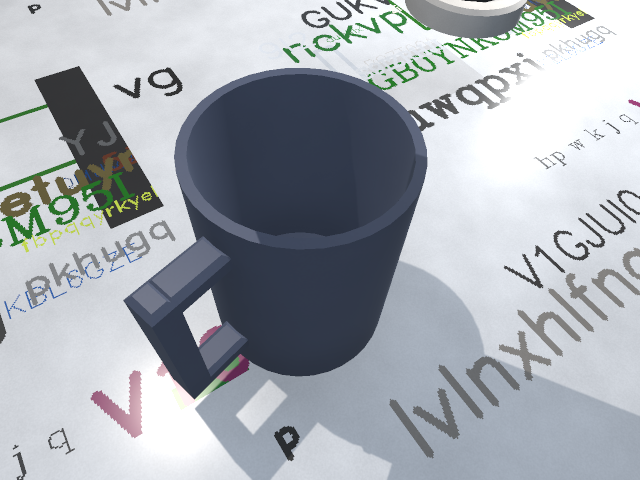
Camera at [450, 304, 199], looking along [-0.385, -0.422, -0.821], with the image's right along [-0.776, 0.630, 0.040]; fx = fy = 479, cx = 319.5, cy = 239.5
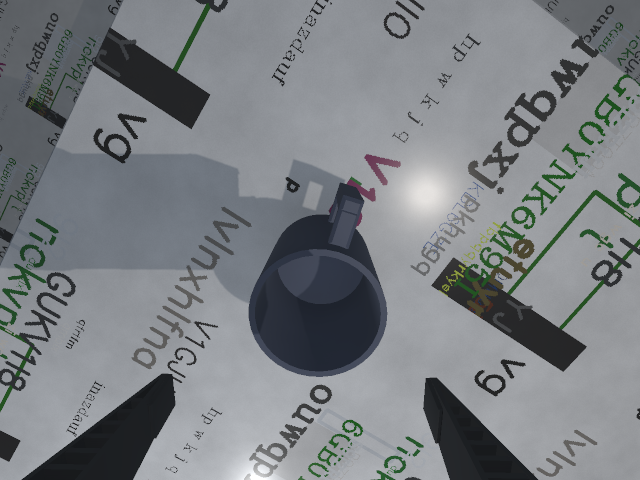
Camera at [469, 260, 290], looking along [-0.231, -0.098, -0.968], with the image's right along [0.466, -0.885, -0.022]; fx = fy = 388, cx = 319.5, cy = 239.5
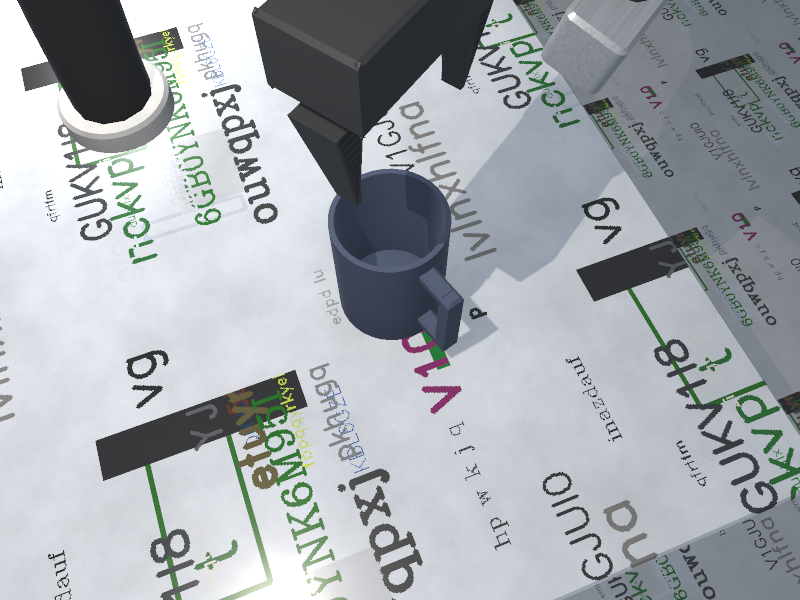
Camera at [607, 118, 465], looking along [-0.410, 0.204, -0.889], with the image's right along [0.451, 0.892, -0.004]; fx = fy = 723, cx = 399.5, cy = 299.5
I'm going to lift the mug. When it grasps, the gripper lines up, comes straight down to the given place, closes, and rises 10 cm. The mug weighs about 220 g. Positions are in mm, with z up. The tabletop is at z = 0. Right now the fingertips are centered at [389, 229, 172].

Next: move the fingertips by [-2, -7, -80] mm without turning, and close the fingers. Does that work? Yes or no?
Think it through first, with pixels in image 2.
Open fingertips: [239, 307] and [397, 309]
Their height above the table: 92 mm
Way in: clear.
The fingers overlap it by 5 mm from their tips.
Width at the pads: 74 mm
Once gripped, the pads press on it head-on.
Weight: about 220 g
Center of mass: [322, 272], 4 mm horizontally from the middle of where it's gripped
The pads can hold that.
Answer: Yes

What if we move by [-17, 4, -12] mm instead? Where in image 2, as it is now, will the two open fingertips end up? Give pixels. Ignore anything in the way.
[159, 399] and [383, 402]
